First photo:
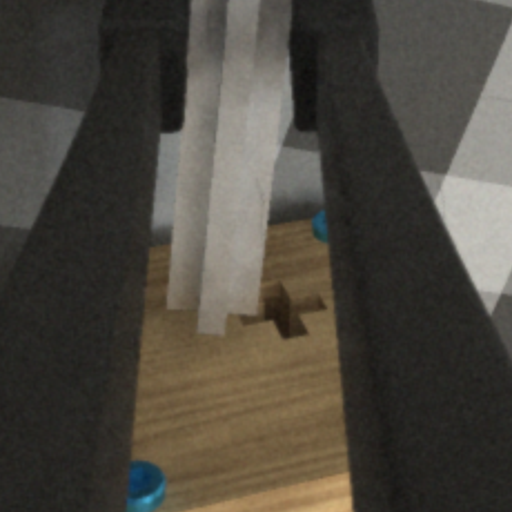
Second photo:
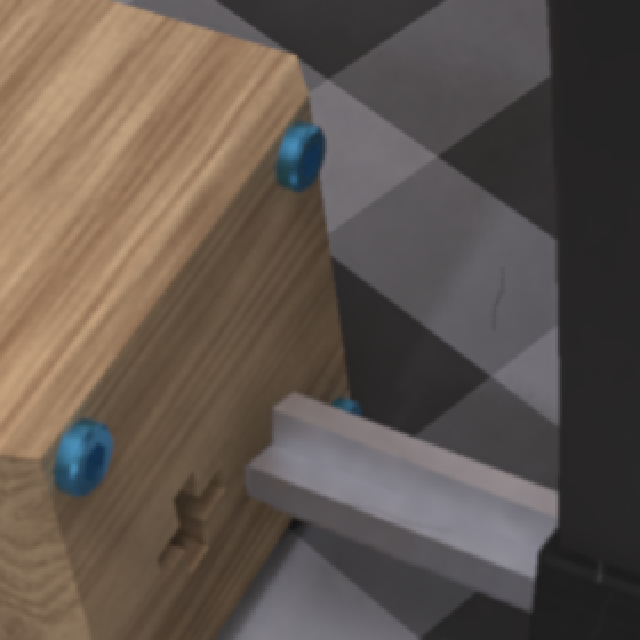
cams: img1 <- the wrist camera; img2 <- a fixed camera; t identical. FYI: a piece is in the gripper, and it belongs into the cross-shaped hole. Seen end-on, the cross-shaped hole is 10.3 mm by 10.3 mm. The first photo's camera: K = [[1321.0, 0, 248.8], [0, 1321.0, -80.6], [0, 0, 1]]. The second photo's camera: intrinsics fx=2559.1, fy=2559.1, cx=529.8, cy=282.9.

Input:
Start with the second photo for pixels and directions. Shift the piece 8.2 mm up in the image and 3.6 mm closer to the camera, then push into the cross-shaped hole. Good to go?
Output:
Not yet. That move goes the wrong way. Swing the piece's tail end 5° farther from the camera, pivoting on its leading end. Twist it 17° counterclockwise, as seen from its tail end. Move the piece 8.2 mm down in the image and 3.6 mm closer to the camera. Then guide it straight in.
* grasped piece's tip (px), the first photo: (211, 307)
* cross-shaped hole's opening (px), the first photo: (281, 309)
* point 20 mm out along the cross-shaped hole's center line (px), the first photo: (283, 162)
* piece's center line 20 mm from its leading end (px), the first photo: (226, 159)
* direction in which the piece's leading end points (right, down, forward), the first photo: [-0.09, 0.91, 0.40]
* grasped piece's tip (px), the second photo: (276, 448)
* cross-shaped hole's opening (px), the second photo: (191, 523)
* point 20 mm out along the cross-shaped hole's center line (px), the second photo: (409, 602)
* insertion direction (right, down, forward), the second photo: [-0.91, -0.29, 0.30]
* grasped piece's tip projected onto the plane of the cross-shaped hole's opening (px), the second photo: (242, 436)
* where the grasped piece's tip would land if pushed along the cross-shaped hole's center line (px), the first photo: (211, 330)
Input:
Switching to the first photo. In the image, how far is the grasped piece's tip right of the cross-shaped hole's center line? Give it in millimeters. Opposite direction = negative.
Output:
-8.1
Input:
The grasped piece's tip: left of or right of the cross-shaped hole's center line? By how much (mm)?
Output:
8.1 mm left
